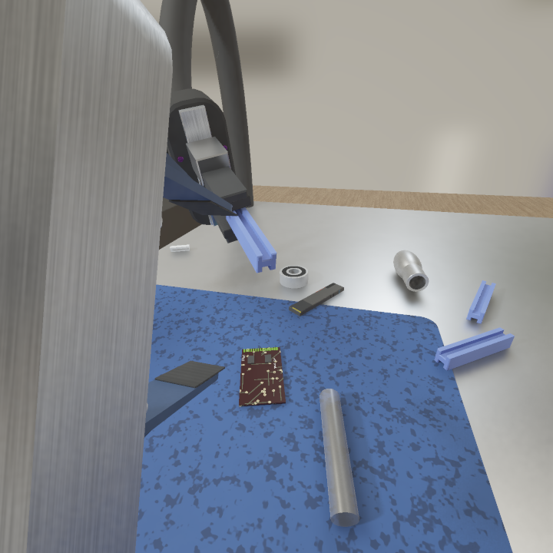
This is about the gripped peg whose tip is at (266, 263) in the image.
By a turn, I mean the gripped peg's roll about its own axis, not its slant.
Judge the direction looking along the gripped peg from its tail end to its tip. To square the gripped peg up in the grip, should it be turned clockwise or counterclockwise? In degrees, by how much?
clockwise, 10°
